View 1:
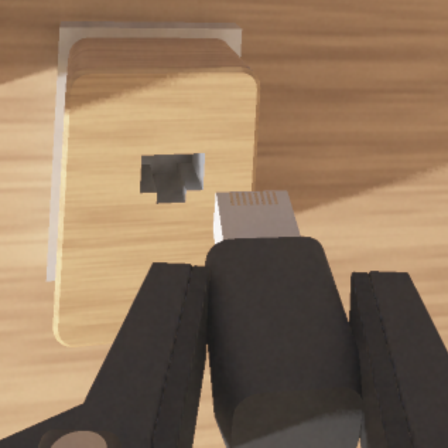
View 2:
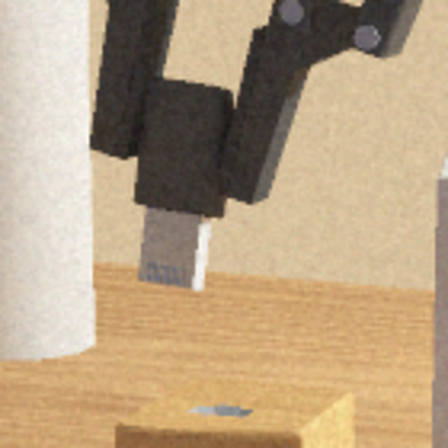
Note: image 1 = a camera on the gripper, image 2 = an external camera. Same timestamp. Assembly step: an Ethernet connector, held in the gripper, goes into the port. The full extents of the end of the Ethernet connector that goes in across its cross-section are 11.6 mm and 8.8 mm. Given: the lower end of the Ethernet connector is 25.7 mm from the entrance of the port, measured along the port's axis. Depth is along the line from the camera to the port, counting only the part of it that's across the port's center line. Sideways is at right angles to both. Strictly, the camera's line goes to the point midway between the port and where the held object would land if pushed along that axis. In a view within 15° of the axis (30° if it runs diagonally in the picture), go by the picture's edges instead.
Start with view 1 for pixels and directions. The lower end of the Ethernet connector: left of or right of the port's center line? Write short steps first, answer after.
Tip at [250, 208], port at [172, 172]
Gap along the axis ≈ 25.7 mm
Pushed straight in, it lands at [221, 153]
Its miss has a component of 52.2 px right
Scale that way ≈ 5.29 px/mm
Offset = 52.2 / 5.29 = 9.9 mm
So: Right

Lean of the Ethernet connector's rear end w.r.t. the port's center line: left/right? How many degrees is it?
Left, 9°

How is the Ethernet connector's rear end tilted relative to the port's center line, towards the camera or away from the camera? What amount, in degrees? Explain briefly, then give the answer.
Tip at [250, 208]
30 mm back along its center line: [281, 356]
If it were straight, that would be at [303, 311]
The difference has a component of 31.6 px away from the camera
At about 7.59 px/mm, that's 31.6 / 7.59 = 4.2 mm
Its rear end leans asin(4.2 / 30) = 8° that way, so its tip points towards the camera
So: Away, 8°

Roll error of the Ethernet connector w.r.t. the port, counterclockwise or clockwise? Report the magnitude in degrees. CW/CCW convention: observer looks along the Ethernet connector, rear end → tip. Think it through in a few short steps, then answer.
Across its tip, its midline runs from [214, 209] to [285, 207]
Matched to the port, that would run from [214, 209] to [285, 208]
So it's rolled about 1° counterclockwise
So: Counterclockwise, 1°
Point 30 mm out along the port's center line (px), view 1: [195, 245]
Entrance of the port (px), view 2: [221, 411]
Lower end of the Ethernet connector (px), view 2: [170, 286]
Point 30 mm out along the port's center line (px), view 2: [219, 266]
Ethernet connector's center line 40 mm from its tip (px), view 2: [193, 84]
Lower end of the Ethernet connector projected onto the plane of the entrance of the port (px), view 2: [172, 410]

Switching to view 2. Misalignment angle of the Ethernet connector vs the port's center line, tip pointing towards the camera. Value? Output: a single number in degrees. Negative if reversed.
+9

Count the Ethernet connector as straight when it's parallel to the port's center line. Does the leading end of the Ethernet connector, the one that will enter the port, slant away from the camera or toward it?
toward
